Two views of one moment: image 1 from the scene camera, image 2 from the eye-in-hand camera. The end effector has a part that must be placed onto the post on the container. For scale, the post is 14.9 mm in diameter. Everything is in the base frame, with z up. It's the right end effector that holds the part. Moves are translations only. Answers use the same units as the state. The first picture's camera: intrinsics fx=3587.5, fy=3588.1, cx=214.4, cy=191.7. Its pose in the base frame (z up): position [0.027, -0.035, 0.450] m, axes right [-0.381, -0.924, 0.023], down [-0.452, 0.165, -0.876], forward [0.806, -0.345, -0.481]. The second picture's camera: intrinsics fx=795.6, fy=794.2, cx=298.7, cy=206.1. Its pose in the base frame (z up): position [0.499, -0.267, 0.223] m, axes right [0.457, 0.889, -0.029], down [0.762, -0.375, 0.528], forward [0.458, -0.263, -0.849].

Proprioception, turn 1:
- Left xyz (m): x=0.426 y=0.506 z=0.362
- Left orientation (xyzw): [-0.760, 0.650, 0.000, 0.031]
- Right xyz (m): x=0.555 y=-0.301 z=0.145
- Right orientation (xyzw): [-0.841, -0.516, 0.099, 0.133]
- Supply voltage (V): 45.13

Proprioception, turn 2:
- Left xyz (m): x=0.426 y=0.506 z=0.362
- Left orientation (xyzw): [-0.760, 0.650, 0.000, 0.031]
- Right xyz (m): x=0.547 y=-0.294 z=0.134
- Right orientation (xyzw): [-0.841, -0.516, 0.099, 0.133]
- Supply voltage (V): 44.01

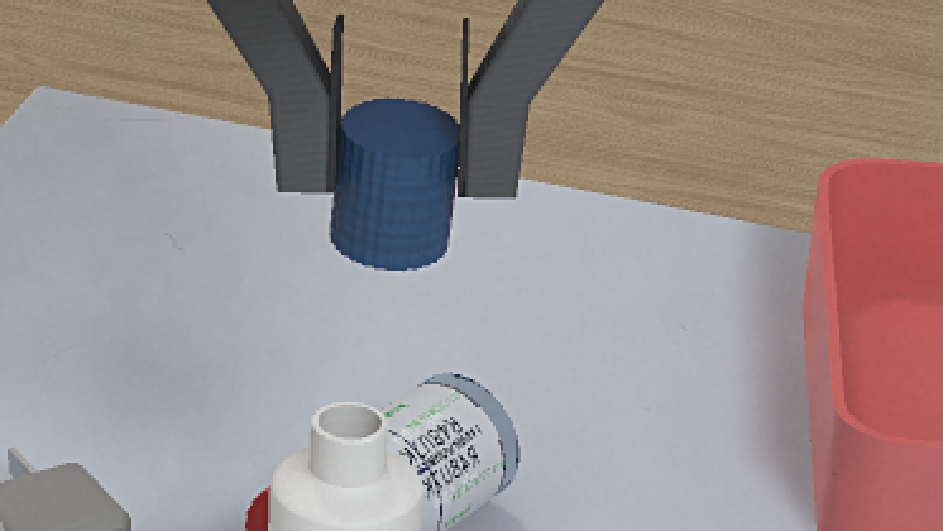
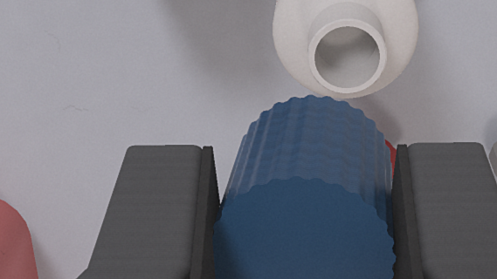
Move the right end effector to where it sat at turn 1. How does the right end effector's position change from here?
x=0.008 y=-0.007 z=0.011

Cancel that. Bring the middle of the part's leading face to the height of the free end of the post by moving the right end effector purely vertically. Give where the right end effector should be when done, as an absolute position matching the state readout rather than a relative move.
x=0.547 y=-0.294 z=0.094

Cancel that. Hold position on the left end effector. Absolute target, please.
x=0.426 y=0.506 z=0.362
